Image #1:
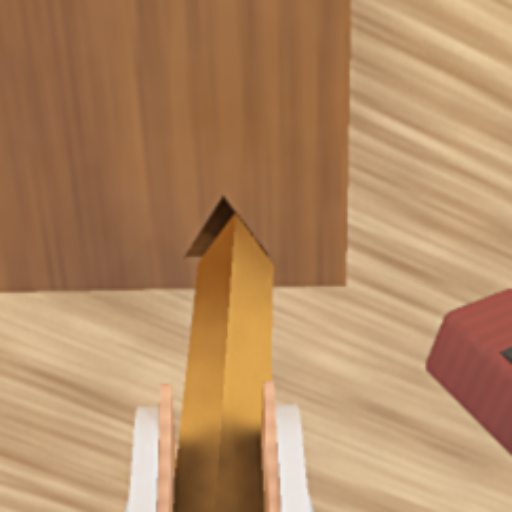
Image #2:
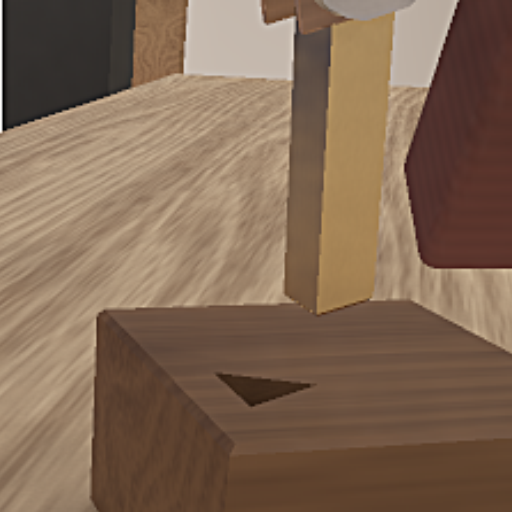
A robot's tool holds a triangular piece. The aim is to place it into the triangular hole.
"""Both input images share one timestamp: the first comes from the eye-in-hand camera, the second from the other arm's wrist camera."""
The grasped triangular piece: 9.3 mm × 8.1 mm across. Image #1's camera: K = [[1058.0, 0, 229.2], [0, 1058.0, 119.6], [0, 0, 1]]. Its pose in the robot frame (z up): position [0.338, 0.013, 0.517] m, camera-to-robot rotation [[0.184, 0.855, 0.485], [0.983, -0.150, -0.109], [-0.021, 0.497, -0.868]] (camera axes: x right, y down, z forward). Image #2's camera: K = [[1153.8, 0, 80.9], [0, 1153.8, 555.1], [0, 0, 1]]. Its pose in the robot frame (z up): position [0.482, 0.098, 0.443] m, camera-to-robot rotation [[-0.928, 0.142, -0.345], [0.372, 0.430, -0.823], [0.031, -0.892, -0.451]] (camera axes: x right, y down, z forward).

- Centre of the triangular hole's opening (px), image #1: [225, 236]
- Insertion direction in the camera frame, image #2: [-0.03, 0.89, 0.45]
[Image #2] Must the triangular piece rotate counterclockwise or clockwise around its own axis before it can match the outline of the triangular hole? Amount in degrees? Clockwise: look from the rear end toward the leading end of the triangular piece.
Counterclockwise, 2°
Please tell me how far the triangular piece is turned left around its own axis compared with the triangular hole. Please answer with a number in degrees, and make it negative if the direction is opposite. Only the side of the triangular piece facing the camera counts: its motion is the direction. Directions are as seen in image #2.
+2
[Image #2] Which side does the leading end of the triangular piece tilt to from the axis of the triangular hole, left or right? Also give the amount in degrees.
Right, 4°
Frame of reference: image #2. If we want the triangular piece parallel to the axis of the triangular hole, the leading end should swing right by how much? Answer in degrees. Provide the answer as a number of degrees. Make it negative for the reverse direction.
-4
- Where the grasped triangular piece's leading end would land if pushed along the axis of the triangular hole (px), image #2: [313, 390]
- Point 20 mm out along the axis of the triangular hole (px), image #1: [221, 338]
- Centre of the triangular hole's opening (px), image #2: [260, 387]
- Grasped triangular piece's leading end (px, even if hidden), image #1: [235, 245]
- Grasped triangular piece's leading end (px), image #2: [323, 305]
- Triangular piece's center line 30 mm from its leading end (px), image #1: [222, 442]
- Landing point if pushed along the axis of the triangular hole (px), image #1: [236, 202]
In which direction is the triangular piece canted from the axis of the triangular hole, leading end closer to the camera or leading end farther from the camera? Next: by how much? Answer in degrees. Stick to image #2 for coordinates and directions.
0°
